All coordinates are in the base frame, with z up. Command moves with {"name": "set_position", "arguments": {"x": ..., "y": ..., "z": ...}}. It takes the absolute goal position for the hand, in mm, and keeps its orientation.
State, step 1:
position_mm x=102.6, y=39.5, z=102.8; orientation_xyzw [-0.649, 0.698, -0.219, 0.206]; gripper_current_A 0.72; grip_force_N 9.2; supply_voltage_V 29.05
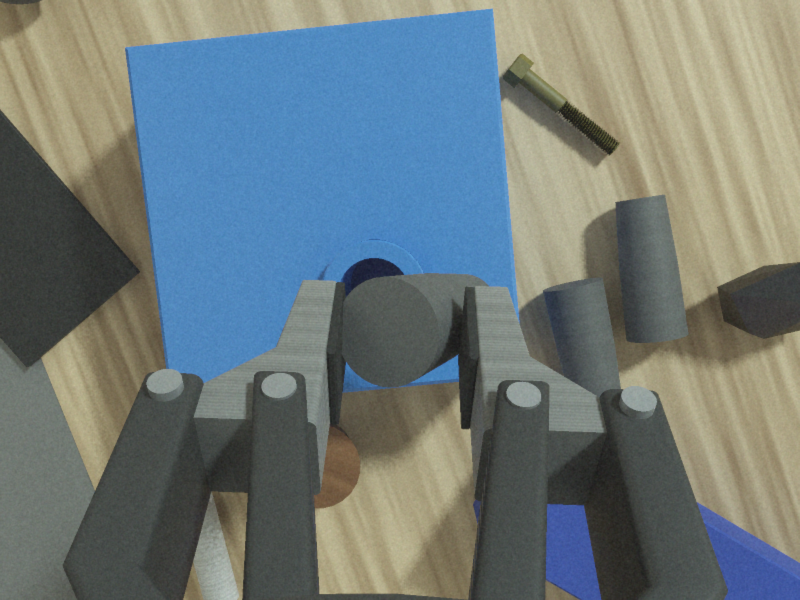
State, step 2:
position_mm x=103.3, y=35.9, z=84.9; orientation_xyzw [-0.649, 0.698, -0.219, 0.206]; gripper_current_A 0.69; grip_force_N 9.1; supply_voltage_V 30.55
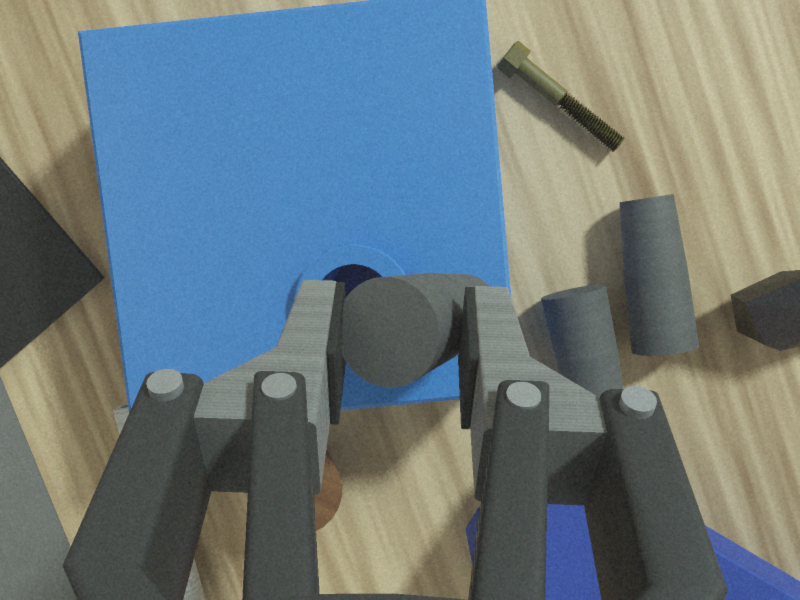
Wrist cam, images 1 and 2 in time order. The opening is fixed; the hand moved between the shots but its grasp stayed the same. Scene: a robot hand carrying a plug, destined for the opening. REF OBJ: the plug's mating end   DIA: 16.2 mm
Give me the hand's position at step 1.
x=102.6, y=39.5, z=102.8
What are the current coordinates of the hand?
x=103.3, y=35.9, z=84.9
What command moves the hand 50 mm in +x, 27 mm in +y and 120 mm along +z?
{"name": "set_position", "arguments": {"x": 153.3, "y": 62.9, "z": 204.9}}
